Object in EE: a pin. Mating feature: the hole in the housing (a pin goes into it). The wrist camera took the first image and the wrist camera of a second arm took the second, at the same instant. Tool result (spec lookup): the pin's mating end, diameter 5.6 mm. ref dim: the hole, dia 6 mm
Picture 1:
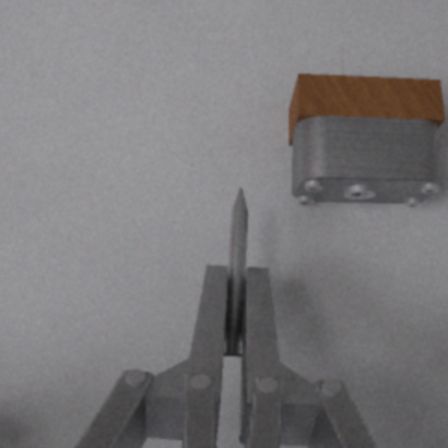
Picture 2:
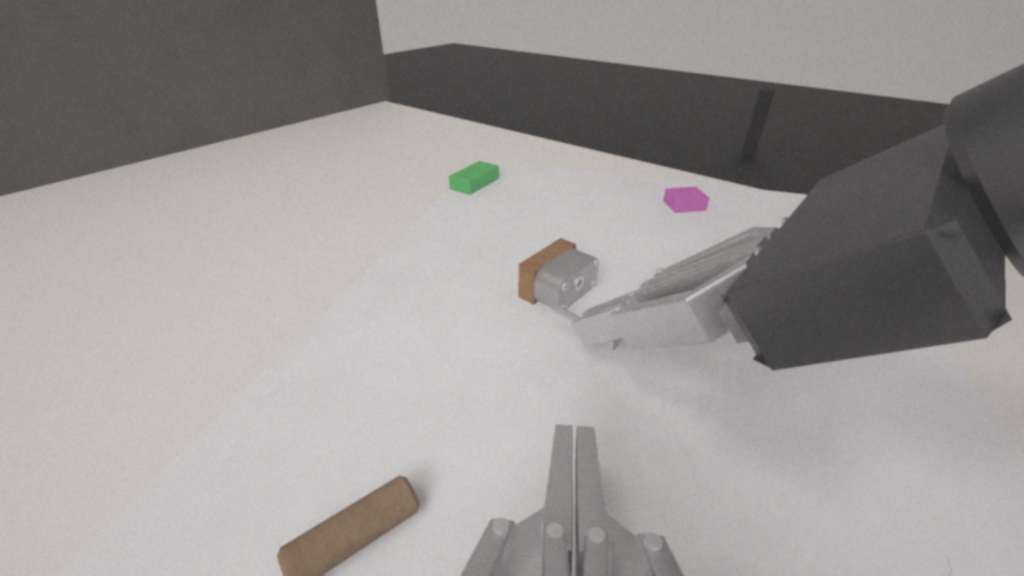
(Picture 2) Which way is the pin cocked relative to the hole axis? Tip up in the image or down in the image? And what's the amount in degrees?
0.0°
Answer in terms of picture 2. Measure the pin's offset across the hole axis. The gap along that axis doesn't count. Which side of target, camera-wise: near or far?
Near.
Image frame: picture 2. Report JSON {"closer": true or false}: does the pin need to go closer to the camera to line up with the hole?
{"closer": false}
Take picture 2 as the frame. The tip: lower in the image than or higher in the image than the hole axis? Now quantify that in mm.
Lower, 22.5 mm
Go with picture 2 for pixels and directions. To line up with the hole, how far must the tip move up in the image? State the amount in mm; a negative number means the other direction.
22.5
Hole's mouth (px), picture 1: (360, 195)
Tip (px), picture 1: (240, 187)
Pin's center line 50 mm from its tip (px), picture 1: (232, 344)
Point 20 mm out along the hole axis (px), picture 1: (360, 254)
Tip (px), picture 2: (545, 304)
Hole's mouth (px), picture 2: (579, 283)
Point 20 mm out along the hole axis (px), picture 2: (603, 294)
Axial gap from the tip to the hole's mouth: 0.1 mm
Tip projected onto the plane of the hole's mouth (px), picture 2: (545, 303)
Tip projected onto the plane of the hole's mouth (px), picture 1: (240, 187)
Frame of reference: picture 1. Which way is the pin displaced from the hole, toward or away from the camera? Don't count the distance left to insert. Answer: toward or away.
toward
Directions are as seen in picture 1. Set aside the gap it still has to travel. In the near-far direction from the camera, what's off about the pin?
It's too near the camera.
